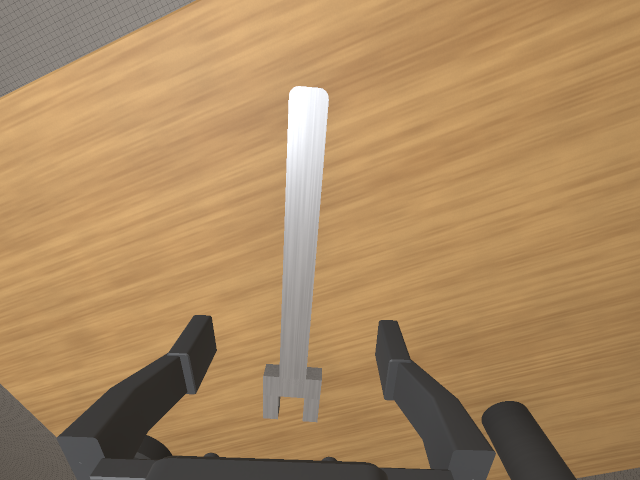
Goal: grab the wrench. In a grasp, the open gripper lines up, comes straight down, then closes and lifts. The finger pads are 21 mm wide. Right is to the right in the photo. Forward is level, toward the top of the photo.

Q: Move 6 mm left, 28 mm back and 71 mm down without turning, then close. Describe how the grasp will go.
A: It's held firmly, and lifts cleanly.
